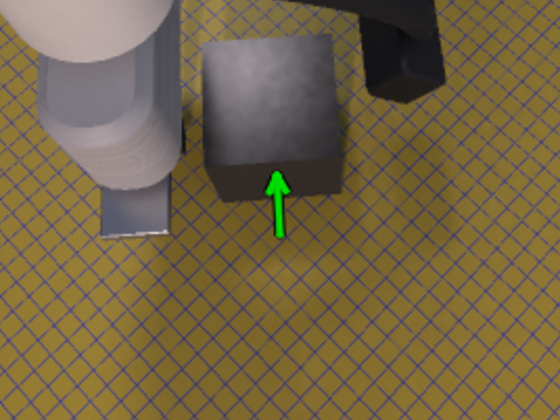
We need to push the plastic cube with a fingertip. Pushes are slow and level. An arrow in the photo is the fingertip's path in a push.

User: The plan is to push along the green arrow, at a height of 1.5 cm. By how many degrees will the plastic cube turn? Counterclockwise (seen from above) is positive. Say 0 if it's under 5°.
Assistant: 0
